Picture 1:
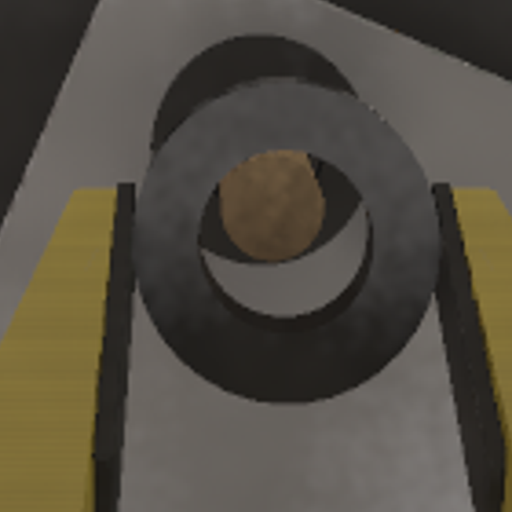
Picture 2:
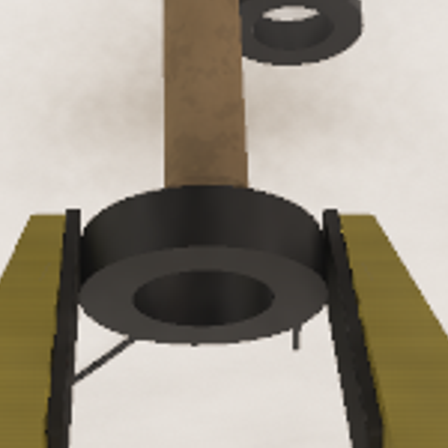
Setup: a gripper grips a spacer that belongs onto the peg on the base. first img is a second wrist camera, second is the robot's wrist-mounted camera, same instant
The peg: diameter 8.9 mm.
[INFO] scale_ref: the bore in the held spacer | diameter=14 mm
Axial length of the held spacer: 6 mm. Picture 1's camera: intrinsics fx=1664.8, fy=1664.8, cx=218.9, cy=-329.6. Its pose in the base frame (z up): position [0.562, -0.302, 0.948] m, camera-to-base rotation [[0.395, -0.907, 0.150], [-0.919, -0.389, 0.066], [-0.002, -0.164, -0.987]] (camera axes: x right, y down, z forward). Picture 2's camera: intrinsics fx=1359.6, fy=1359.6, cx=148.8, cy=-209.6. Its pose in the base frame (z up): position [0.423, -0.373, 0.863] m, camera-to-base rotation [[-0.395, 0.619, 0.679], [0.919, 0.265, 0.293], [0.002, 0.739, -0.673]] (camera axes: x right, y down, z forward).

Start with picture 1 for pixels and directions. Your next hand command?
It's lined up and straight, so guide it straight on.
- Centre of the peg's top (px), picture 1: x=272, y=207
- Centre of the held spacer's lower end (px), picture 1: x=283, y=228
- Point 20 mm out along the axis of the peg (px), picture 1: x=280, y=248
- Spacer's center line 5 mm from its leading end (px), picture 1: x=285, y=238
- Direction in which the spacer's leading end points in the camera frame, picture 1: [0.01, 0.16, 0.99]
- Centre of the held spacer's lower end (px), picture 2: x=201, y=238
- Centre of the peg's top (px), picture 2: x=206, y=193
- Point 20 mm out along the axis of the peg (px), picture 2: x=213, y=392
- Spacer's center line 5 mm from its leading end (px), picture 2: x=202, y=287
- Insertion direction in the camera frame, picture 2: [0.00, -0.74, 0.67]
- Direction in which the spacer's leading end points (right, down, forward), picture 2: [-0.01, -0.74, 0.67]
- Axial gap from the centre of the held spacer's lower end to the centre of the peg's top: 5.3 mm
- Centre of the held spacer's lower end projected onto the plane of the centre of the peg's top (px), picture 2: x=199, y=189
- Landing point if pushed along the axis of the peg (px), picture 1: x=281, y=217
